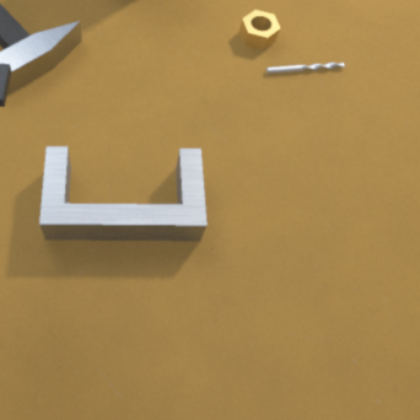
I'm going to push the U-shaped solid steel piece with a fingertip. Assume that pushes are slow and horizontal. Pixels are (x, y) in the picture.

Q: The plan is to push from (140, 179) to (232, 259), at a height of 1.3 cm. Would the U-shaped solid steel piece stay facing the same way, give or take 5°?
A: No.
